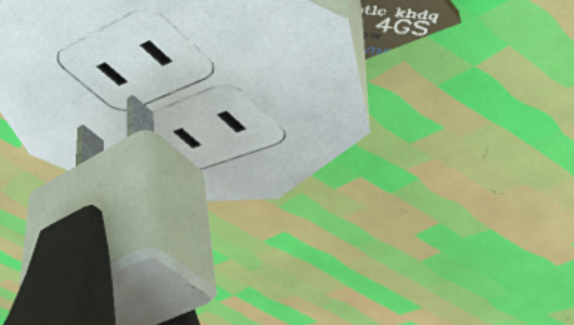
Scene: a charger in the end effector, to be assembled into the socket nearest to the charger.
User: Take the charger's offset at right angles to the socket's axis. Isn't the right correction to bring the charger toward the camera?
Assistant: No
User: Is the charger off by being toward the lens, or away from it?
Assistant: Toward the lens, 2.5 mm.
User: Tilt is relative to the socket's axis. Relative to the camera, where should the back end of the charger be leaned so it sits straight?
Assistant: Away from the camera
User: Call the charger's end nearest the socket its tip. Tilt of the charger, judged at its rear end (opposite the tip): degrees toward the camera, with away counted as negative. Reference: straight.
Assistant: 8°
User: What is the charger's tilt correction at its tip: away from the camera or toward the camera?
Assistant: The tip needs 8° toward the camera.
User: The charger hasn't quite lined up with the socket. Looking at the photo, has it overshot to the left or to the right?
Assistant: It has overshot to the left.
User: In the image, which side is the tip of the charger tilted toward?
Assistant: Left
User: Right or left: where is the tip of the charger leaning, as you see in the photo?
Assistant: left
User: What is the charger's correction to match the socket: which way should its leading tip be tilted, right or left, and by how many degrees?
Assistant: Right, 9 degrees
